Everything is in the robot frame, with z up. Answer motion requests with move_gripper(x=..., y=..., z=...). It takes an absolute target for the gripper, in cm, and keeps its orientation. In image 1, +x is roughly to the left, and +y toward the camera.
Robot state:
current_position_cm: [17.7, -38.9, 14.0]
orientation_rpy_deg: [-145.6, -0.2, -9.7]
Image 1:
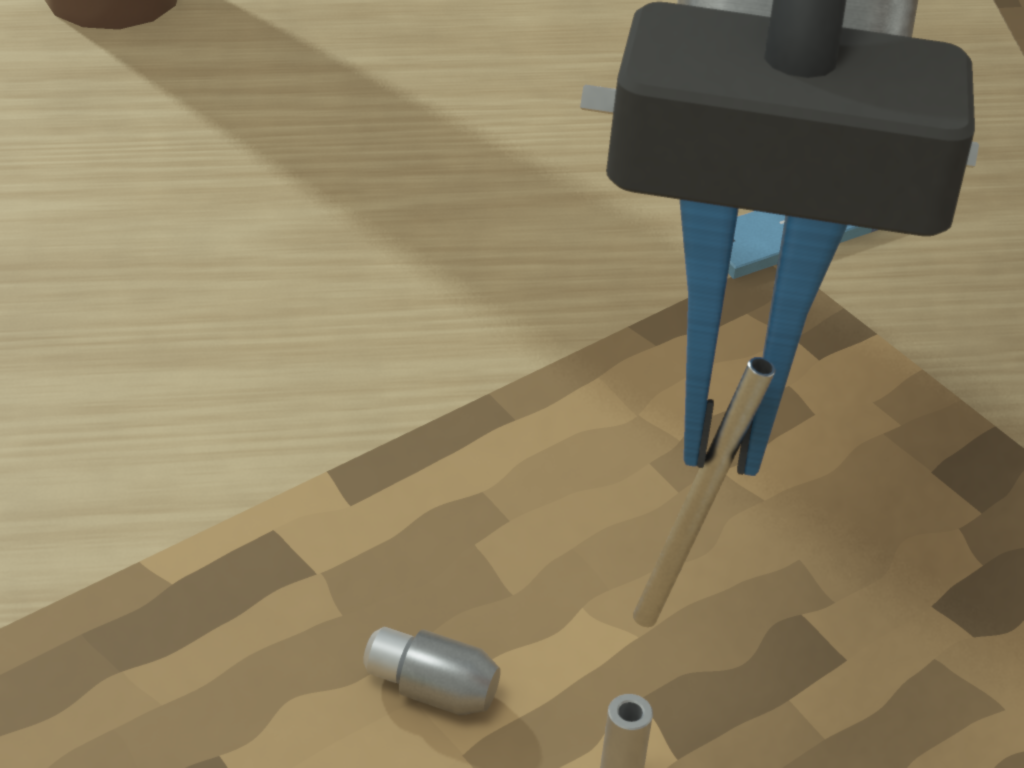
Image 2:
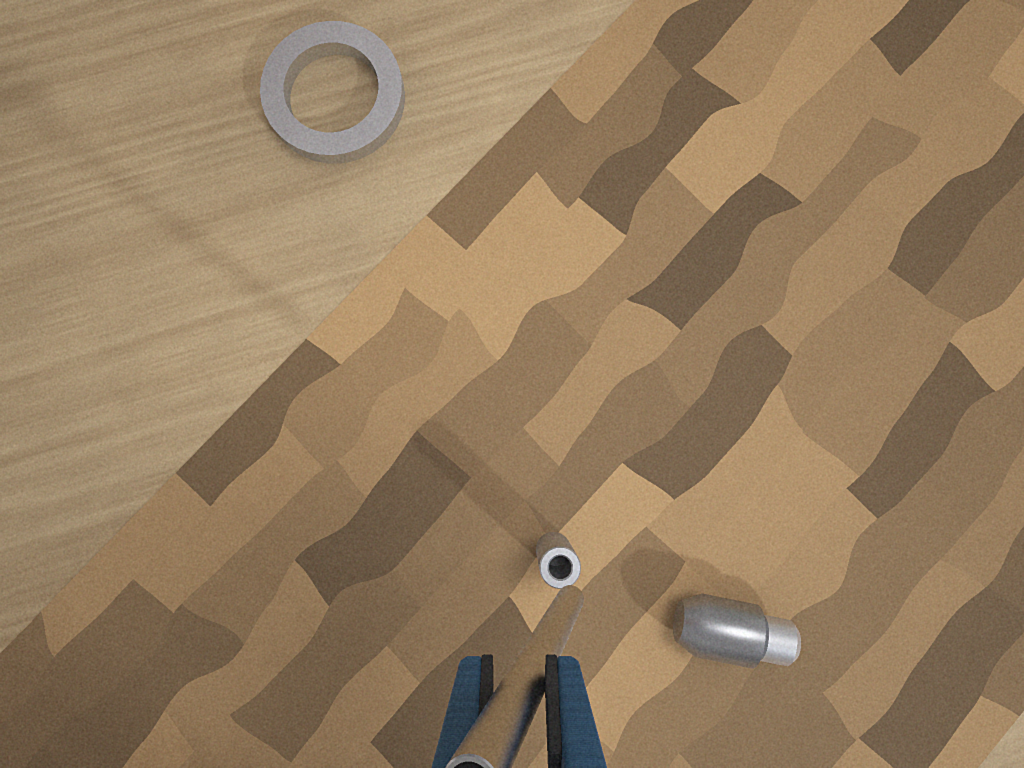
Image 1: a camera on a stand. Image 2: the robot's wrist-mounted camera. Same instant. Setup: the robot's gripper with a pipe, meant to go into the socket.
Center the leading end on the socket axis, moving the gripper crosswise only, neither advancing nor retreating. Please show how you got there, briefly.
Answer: Now at [17.7, -38.9, 14.0]
Move by [0.0, 0.1, 0.0]
x: 17.7 + 0.0 = 17.7
y: -38.9 + 0.1 = -38.8
z: 14.0 + 0.0 = 14.0
=> move_gripper(x=17.7, y=-38.8, z=14.0)
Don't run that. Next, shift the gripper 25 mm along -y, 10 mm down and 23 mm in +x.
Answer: move_gripper(x=20.0, y=-41.4, z=13.0)
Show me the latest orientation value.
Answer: [-145.6, -0.2, -9.7]
